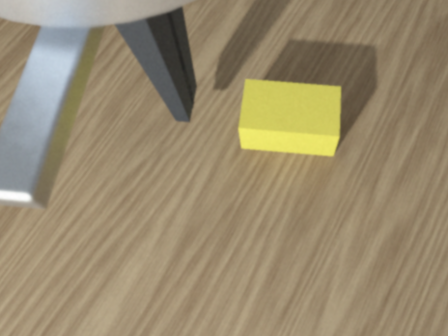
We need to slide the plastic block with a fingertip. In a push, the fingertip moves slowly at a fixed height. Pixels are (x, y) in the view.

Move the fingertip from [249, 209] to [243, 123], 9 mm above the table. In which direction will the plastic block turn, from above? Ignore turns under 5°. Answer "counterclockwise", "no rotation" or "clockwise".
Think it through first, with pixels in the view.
In the view, it goes mostly up.
The center of mass is at [290, 118].
The push's line passes left of the center of mass.
Pushing up, left of the center of mass, turns it clockwise.
Answer: clockwise
